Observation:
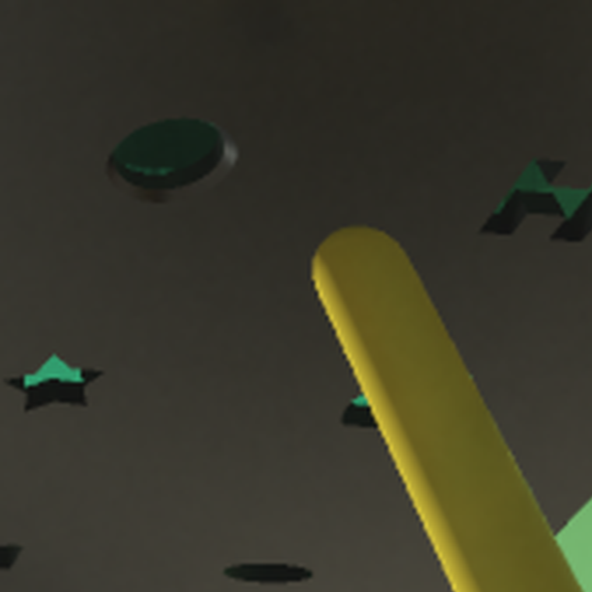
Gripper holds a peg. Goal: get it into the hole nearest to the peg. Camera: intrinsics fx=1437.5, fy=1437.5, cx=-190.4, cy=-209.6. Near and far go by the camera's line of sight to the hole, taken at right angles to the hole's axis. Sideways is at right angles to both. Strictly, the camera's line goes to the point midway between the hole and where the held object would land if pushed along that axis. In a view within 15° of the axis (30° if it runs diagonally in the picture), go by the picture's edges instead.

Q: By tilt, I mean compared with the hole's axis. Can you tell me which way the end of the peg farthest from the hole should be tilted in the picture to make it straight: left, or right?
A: Left

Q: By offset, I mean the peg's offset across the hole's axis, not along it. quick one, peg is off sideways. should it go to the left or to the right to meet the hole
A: to the left
